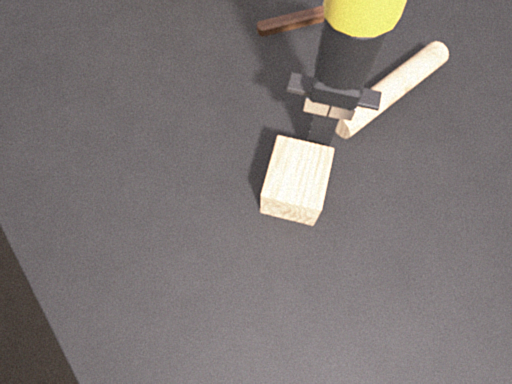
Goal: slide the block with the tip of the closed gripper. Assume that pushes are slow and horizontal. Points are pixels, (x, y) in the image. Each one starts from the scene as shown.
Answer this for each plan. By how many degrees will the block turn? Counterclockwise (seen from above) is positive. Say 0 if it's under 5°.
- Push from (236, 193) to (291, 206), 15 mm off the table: 37
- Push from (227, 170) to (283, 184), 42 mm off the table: 8
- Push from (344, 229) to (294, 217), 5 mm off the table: -30
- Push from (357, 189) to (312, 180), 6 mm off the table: 10
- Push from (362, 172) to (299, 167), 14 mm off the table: 33
